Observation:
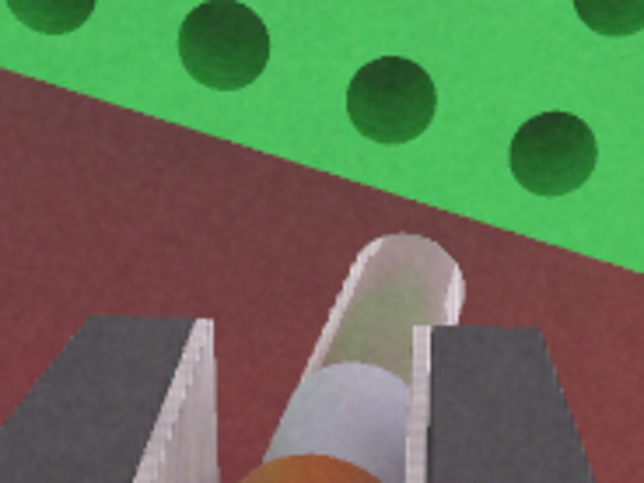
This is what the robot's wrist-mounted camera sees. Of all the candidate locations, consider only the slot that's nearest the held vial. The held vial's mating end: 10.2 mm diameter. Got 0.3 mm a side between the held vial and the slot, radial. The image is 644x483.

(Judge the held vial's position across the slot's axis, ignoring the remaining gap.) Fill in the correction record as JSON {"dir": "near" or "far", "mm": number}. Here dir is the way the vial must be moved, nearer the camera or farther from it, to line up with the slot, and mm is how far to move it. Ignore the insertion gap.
{"dir": "near", "mm": 0.9}
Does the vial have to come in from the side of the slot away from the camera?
Yes
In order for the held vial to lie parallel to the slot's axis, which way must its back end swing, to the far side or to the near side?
far side
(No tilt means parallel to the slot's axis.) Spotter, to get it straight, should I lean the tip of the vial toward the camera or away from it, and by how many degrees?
Toward the camera, 2°
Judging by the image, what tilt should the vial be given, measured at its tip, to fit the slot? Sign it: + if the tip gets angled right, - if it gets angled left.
-9°
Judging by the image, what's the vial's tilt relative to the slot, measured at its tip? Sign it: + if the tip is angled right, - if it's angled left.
9°
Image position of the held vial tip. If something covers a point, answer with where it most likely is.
(407, 284)
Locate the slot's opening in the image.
(391, 101)
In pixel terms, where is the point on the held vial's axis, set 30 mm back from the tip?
(352, 439)
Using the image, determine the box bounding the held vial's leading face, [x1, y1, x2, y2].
[355, 235, 459, 333]
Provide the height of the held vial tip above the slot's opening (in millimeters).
54.4 mm
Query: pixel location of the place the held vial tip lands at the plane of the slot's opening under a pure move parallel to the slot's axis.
(390, 108)
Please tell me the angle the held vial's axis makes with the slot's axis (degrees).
9°
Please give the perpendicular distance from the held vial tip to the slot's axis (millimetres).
0.9 mm
